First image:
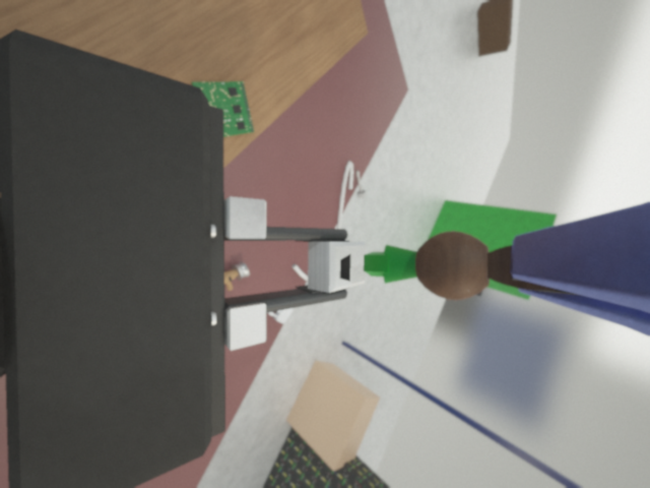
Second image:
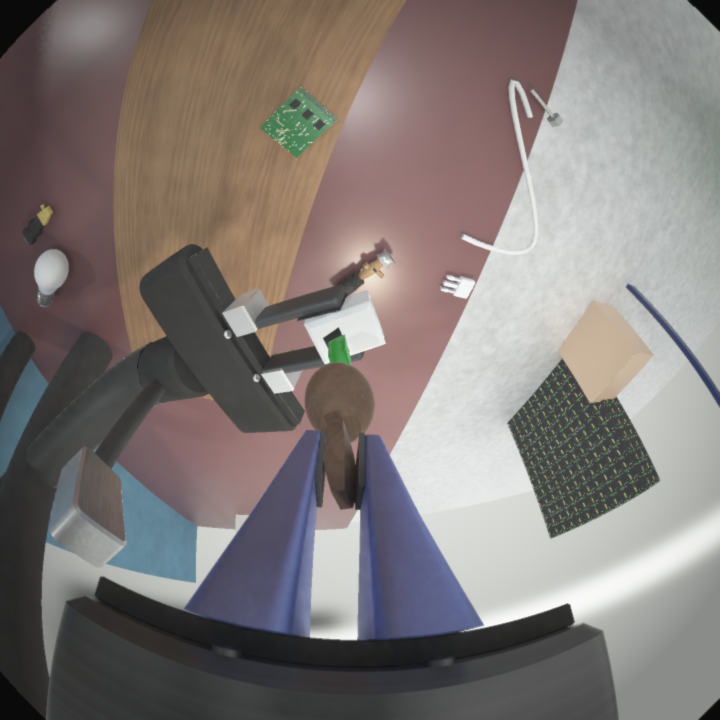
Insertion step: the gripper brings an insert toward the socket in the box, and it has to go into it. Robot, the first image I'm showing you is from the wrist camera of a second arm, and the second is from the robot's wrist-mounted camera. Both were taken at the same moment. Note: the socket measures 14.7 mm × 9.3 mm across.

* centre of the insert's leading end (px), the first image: x=367, y=263
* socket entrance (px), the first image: x=345, y=268
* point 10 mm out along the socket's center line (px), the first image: x=361, y=270
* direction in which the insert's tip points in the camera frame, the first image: [-0.78, 0.03, 0.62]
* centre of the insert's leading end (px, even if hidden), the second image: x=339, y=347
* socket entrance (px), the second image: x=335, y=342
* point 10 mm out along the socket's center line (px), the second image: x=335, y=353
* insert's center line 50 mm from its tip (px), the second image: x=340, y=425
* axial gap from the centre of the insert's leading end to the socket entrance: 10.9 mm
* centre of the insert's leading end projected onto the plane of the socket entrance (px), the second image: x=339, y=335
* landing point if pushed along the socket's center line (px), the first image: x=349, y=262
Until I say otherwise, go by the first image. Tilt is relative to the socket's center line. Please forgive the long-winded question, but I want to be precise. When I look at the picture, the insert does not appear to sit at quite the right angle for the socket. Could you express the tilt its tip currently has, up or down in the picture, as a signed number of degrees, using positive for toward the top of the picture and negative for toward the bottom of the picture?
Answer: -3.0°
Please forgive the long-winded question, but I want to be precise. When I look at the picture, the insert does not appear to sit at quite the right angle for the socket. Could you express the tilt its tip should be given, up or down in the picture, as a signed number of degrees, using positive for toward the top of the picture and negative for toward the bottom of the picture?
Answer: +3.0°
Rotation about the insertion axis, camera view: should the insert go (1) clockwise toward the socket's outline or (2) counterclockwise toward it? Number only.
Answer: 2
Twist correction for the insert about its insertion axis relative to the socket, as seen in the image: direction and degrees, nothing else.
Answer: counterclockwise 8.7°
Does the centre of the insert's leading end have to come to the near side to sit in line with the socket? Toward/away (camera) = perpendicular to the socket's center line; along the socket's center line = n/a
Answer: yes
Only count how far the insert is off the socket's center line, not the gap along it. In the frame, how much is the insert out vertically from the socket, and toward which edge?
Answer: 3.5 mm, toward the top edge
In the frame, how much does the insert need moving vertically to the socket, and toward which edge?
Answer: 3.5 mm, toward the bottom edge
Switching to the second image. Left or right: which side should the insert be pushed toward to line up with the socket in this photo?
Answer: left
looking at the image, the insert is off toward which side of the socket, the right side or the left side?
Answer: the right side
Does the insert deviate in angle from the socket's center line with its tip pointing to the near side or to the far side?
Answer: far side
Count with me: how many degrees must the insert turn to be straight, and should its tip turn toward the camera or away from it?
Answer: 3.1 degrees, toward the camera.
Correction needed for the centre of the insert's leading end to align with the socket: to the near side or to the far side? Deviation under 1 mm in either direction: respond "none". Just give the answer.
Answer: far side
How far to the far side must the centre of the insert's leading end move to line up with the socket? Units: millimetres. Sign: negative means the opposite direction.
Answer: +4.1
